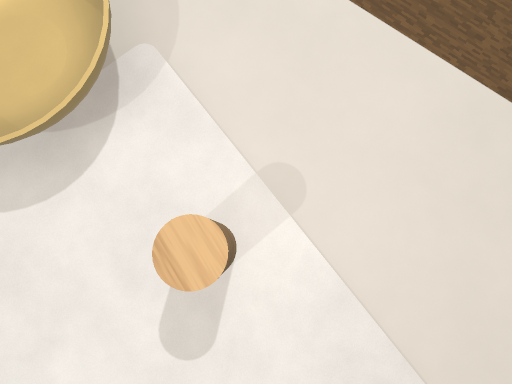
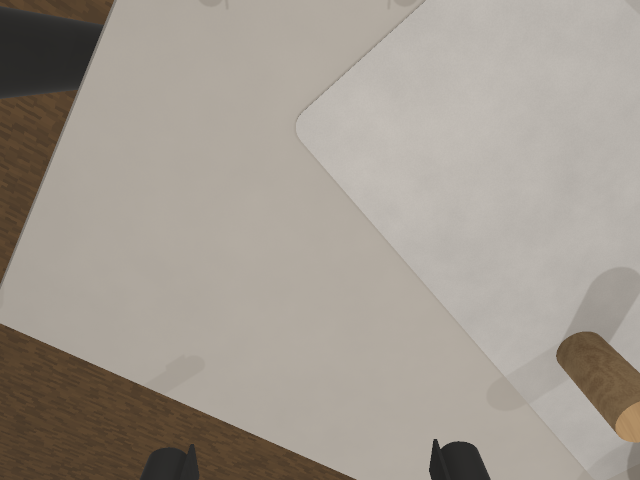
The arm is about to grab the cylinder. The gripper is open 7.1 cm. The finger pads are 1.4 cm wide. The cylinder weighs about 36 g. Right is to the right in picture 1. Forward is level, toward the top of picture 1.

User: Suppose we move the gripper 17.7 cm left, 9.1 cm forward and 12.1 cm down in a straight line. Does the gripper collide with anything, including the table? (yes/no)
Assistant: yes
